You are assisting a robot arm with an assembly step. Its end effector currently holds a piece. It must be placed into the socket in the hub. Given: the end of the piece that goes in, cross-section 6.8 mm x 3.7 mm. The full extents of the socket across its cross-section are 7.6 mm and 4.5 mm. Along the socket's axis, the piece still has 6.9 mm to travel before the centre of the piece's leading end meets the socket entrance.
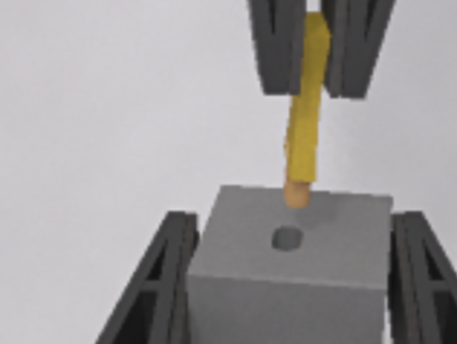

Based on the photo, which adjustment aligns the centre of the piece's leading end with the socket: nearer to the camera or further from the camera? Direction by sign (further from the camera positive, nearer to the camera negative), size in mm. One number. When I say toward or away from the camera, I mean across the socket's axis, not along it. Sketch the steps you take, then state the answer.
Tip at (296, 198), socket at (287, 237)
Gap along the axis ≈ 6.9 mm
Pushed straight in, it lands at (295, 237)
Its miss has a component of 0.3 px further from the camera
Scale that way ≈ 3.25 px/mm
Offset = 0.3 / 3.25 = 0.1 mm
Final answer: -0.1
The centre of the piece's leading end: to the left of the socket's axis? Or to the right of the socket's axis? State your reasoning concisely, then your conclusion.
Tip at (296, 198), socket at (287, 237)
Gap along the axis ≈ 6.9 mm
Pushed straight in, it lands at (295, 237)
Its miss has a component of 8.4 px to the right
Scale that way ≈ 6.5 px/mm
Offset = 8.4 / 6.5 = 1.3 mm
Final answer: right
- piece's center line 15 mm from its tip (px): (304, 105)
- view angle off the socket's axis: 60 degrees
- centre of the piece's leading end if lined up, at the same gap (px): (287, 198)
